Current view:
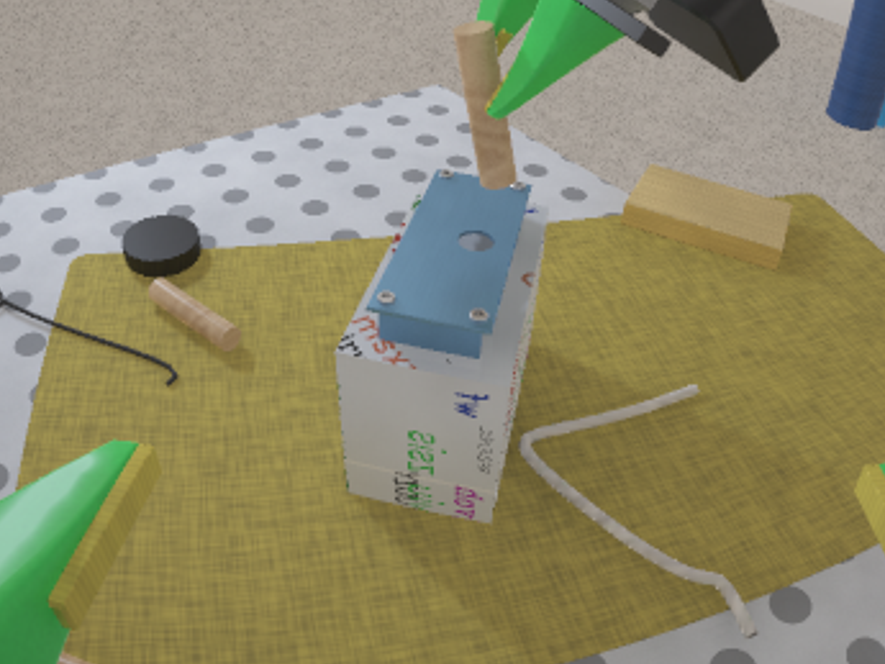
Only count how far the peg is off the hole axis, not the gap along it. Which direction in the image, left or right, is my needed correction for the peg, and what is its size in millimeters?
Left, 6 mm

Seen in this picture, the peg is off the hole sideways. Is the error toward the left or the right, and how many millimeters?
Toward the right, 6 mm

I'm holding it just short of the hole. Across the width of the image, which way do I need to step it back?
To the left.

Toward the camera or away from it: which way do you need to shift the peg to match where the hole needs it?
Toward

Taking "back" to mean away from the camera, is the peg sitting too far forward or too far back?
too far back

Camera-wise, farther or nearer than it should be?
Farther

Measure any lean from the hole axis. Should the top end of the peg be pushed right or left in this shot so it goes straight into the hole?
Right.

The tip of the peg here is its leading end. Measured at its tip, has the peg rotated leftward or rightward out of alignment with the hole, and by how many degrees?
Rightward, 13°
